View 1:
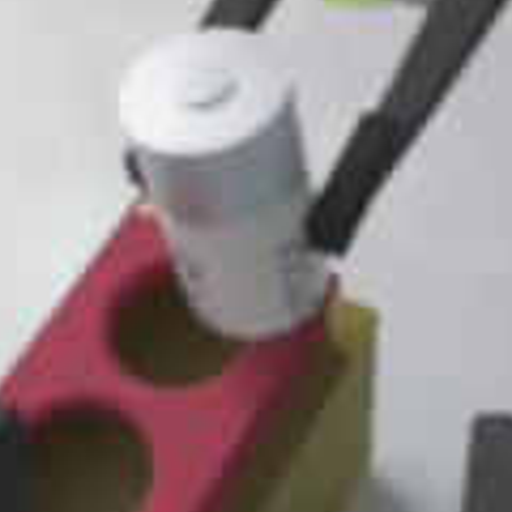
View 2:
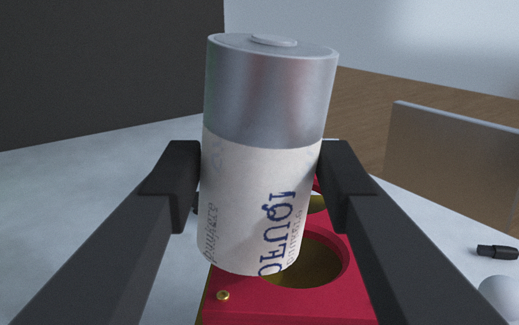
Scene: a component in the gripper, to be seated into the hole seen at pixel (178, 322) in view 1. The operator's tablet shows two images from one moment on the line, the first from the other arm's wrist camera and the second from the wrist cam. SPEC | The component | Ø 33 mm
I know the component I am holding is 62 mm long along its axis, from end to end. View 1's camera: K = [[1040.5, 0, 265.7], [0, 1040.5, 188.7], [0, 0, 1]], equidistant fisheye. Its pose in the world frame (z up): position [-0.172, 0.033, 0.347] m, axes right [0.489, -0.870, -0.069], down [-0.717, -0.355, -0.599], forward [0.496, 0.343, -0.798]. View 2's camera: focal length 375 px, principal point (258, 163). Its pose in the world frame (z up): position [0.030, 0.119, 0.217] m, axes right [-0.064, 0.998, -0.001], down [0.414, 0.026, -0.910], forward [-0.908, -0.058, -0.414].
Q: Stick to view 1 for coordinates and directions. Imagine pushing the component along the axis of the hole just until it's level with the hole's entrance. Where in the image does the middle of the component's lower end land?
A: (262, 307)
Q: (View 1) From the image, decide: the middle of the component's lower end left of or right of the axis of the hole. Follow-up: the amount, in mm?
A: 21 mm right
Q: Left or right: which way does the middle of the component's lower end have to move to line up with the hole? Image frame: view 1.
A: Left
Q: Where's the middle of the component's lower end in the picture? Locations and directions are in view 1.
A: (258, 277)
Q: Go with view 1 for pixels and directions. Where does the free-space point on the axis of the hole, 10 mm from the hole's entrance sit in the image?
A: (172, 301)
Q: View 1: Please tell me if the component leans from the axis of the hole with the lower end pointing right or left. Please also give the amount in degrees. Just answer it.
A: 5° right
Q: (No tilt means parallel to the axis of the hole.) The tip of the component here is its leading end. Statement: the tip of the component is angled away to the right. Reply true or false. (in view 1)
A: true
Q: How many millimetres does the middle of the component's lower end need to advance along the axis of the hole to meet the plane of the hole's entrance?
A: 13 mm
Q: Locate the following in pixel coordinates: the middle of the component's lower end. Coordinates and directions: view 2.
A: (248, 240)
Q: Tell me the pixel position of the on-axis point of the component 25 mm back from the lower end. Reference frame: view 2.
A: (257, 171)
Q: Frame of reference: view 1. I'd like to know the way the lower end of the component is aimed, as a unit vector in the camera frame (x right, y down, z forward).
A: [0.16, 0.65, 0.75]
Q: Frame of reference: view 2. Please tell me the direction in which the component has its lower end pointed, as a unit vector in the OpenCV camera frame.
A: [-0.11, 0.89, 0.43]
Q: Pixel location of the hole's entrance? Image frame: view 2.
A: (295, 250)
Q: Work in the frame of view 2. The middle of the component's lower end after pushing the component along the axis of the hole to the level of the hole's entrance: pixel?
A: (248, 273)
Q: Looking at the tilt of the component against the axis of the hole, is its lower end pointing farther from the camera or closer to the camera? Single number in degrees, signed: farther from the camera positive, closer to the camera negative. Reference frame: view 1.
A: -5
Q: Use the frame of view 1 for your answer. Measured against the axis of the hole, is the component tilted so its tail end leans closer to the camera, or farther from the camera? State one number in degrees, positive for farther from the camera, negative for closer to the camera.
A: 5
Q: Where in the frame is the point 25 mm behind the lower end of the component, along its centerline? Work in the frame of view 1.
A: (238, 208)
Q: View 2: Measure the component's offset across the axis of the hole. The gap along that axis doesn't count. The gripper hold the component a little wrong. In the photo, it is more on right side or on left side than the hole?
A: Left side
